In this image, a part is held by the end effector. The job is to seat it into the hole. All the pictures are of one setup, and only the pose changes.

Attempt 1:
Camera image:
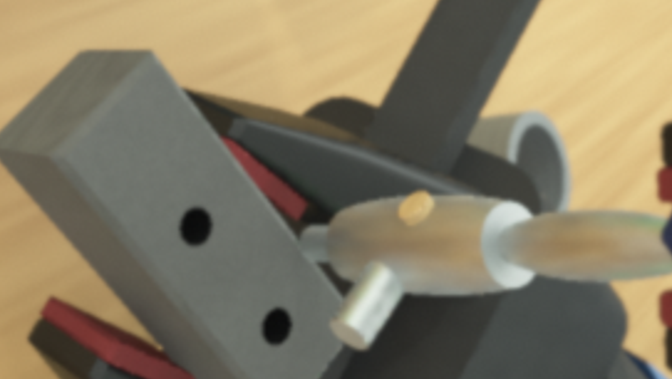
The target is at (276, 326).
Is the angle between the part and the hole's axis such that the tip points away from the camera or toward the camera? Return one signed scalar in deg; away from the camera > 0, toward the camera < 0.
+3
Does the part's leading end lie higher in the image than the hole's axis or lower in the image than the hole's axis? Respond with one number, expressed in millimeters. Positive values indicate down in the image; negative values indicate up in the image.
-9
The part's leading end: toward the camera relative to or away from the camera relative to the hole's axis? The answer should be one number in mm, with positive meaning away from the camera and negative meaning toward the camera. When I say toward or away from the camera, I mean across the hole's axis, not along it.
+1

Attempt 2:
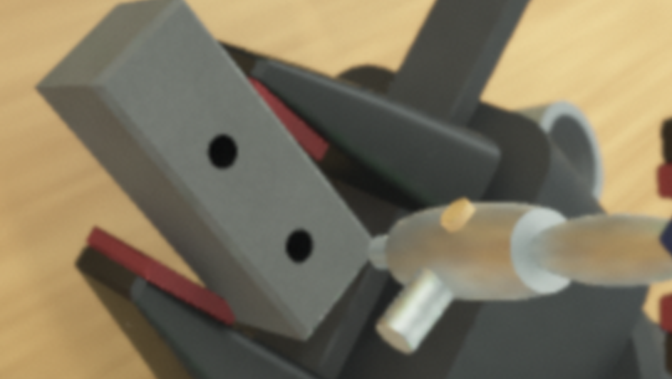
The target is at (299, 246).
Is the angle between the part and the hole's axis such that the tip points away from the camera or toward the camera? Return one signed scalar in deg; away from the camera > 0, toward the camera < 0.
+10
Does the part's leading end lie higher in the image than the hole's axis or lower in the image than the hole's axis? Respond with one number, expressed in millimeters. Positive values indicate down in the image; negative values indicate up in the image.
-1
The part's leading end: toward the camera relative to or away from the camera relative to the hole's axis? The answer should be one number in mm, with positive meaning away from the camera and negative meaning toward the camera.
+3

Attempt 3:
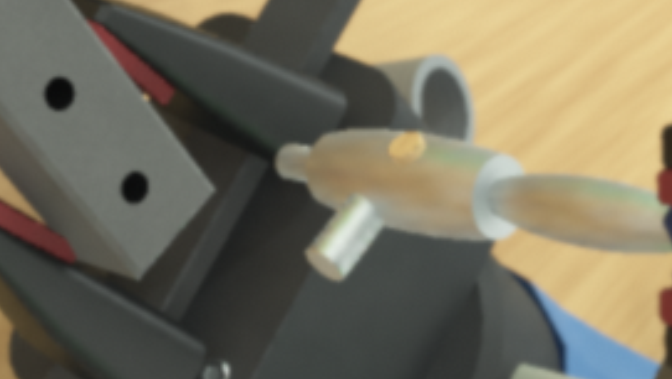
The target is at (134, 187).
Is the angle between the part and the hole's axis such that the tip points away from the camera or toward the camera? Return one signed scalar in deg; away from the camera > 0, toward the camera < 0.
-2
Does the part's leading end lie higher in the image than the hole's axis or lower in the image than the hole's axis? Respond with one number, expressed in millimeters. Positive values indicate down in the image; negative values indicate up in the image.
-6
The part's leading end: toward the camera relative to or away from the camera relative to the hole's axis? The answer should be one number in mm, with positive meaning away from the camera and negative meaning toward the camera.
+4

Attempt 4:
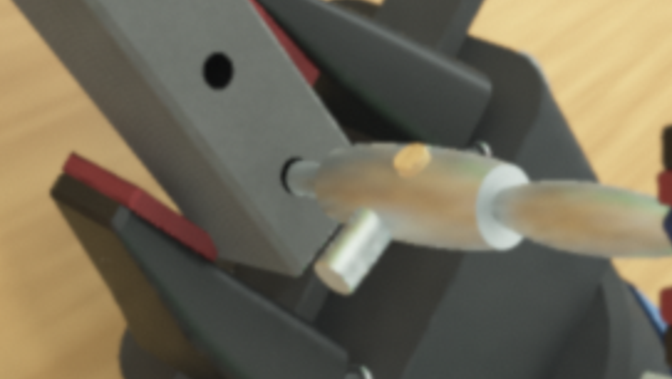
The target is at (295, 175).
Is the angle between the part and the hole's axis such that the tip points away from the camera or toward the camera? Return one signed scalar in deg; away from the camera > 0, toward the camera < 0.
0
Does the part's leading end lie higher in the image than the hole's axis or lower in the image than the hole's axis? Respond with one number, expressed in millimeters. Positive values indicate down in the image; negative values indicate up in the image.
0
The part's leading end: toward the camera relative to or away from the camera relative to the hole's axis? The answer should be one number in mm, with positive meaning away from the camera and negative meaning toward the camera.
-1

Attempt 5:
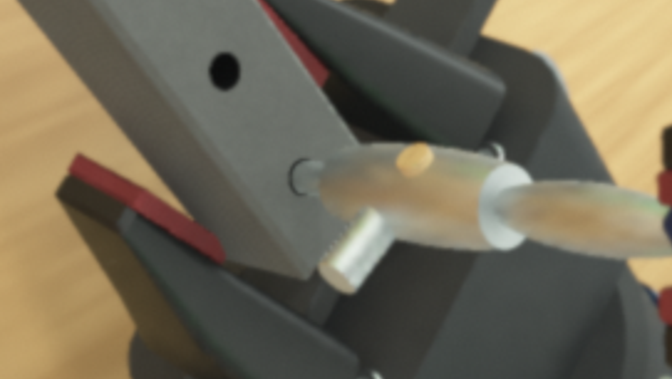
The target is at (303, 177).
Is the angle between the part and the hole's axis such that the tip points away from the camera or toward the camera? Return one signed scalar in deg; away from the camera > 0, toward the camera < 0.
0
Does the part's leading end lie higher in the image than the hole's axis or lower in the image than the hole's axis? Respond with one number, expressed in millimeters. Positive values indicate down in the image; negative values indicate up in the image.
0
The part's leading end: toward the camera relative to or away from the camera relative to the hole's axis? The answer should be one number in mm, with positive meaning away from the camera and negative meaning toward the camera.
0
